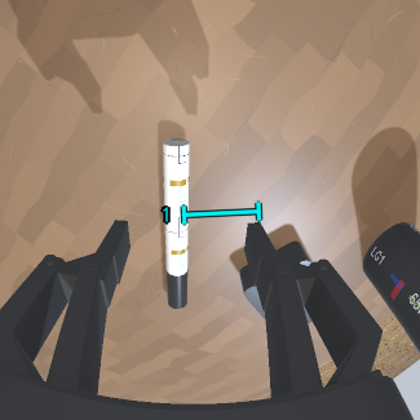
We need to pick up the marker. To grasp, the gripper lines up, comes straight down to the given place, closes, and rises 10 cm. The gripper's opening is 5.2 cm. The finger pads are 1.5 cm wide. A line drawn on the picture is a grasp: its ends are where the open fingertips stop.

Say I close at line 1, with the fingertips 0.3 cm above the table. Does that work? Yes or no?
No
